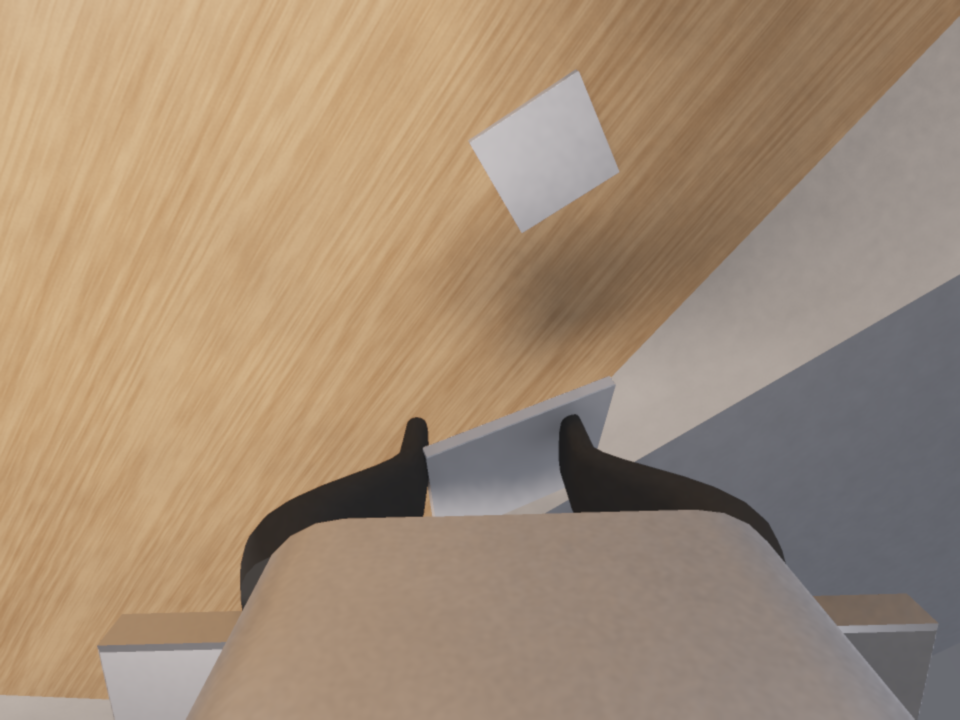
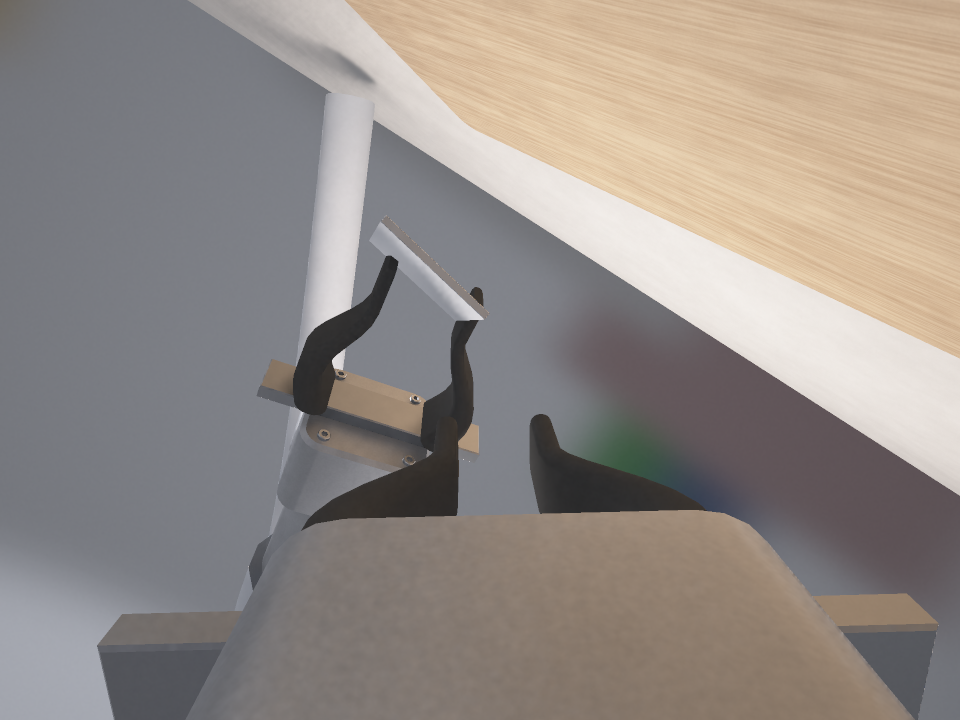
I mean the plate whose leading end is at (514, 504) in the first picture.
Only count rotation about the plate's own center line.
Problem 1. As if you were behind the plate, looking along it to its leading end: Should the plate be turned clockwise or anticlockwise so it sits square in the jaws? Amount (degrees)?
clockwise, 23 degrees
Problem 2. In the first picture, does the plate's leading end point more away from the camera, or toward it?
away
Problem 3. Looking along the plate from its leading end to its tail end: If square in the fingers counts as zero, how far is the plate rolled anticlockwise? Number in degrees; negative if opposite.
-23
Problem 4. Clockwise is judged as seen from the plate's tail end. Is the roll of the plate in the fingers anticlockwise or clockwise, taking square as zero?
anticlockwise
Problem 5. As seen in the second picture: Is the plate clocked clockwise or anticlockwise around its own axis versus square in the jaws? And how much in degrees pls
clockwise, 23 degrees
